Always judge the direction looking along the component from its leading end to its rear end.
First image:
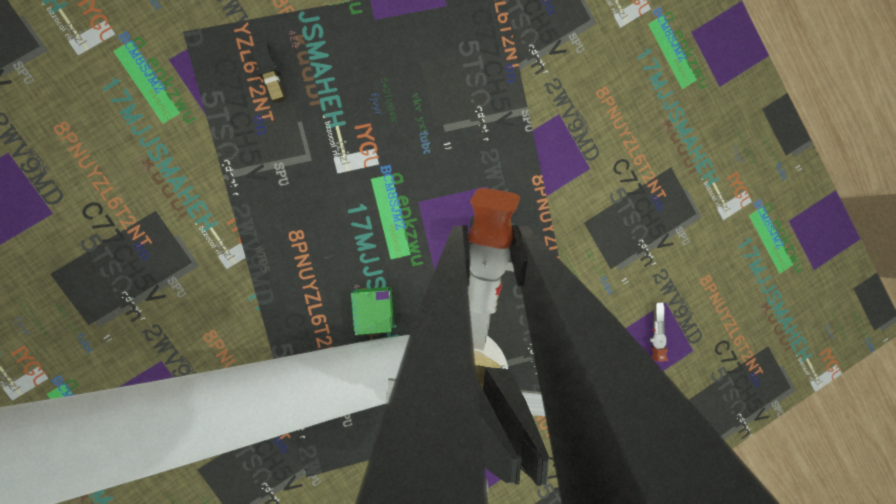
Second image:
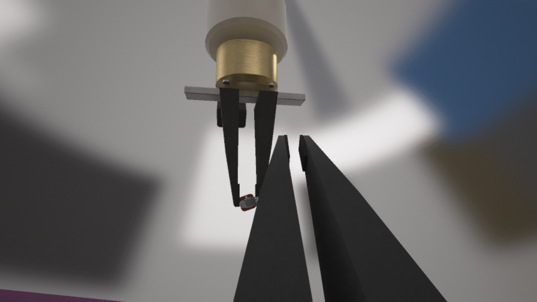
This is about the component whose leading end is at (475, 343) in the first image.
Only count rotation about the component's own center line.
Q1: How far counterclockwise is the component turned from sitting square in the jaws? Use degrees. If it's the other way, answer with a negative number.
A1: 17
